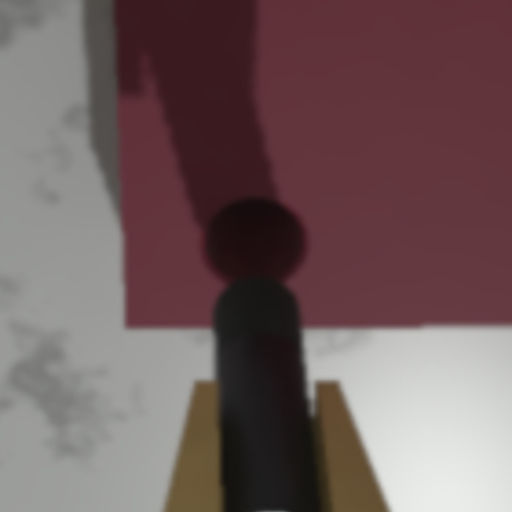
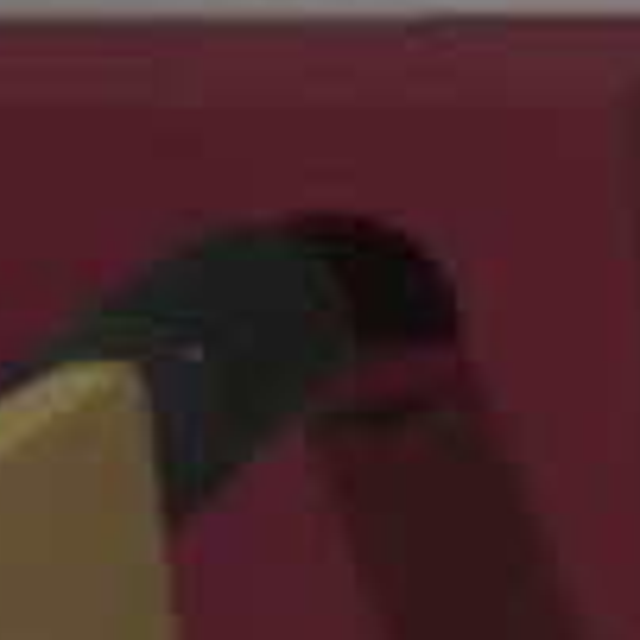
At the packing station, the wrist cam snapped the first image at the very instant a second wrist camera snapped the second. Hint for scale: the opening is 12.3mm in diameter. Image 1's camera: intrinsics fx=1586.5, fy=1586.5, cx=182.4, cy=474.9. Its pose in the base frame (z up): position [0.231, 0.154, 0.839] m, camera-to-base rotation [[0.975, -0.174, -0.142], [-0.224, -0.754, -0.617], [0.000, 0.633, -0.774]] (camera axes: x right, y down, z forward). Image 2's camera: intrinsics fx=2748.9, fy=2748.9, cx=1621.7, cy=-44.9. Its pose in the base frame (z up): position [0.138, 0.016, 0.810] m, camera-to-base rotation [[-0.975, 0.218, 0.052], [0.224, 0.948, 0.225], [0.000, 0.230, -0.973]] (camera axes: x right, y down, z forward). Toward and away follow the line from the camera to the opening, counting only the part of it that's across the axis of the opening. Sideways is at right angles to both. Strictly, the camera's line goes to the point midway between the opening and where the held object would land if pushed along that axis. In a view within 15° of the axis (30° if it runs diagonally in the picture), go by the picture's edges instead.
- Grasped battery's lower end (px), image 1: (256, 312)
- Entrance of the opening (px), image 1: (254, 244)
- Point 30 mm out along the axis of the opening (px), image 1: (264, 388)
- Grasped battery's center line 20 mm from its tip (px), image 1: (262, 409)
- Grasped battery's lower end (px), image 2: (251, 320)
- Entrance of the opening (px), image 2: (342, 326)
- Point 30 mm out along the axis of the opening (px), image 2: (28, 577)
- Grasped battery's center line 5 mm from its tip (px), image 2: (201, 359)
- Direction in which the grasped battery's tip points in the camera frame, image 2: [0.00, -0.25, 0.97]
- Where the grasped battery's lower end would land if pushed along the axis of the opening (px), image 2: (334, 258)
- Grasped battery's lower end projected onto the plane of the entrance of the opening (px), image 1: (253, 271)
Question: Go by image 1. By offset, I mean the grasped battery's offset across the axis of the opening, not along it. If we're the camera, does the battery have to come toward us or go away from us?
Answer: toward us
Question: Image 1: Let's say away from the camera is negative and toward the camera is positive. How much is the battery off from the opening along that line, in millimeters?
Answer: -3.9 mm
